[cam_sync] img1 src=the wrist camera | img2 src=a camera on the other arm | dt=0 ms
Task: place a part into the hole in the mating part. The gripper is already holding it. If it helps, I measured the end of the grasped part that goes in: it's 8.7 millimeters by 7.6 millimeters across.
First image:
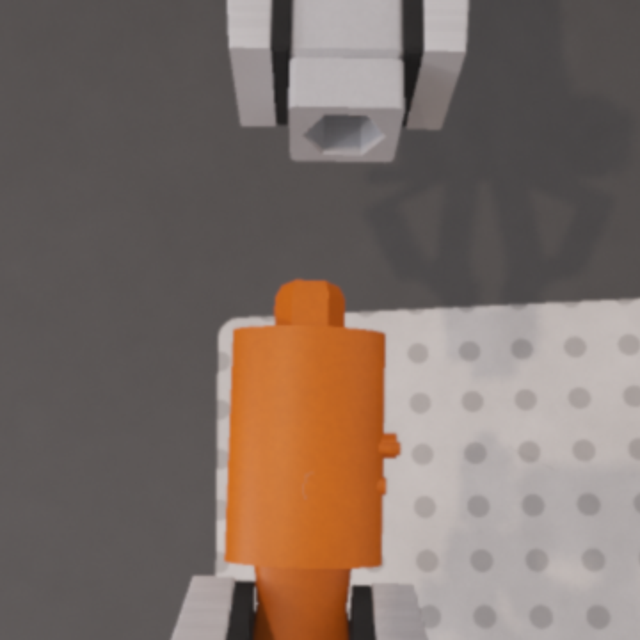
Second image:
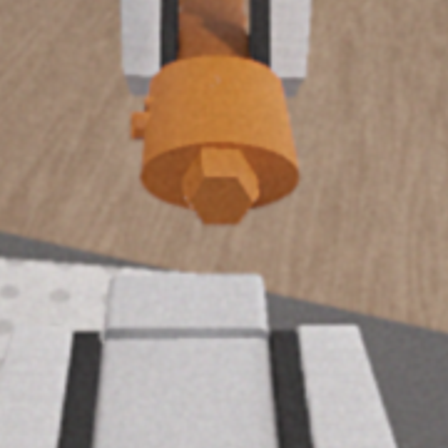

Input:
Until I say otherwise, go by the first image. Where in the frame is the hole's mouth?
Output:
[344, 136]

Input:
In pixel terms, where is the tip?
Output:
[310, 286]

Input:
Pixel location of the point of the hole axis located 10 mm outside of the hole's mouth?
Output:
[343, 206]

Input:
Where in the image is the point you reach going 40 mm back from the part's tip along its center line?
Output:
[301, 614]

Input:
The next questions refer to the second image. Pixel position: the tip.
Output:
[221, 201]

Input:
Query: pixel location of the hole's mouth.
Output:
[185, 328]

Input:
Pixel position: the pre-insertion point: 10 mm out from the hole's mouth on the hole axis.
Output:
[185, 259]

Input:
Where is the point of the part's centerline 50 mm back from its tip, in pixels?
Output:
[213, 47]

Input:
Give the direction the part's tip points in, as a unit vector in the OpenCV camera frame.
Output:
[0.01, 0.34, -0.94]

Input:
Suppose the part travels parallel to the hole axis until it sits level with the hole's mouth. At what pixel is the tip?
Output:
[227, 331]

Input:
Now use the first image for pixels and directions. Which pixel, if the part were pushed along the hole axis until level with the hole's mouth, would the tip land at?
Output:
[313, 137]

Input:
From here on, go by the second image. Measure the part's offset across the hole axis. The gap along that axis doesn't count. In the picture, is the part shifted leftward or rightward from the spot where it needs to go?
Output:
It's shifted rightward.

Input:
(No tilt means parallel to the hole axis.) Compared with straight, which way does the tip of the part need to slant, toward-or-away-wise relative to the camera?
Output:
Away from the camera

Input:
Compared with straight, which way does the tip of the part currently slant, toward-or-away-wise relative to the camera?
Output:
Toward the camera

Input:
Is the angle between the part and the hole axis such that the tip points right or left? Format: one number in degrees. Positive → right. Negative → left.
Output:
-0.2

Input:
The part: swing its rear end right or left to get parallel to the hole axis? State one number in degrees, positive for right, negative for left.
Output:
-0.2

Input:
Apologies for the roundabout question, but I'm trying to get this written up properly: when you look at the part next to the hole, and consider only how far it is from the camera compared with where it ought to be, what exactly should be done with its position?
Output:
Move it closer to the camera

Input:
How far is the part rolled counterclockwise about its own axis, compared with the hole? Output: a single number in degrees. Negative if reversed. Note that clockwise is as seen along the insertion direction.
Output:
0.0
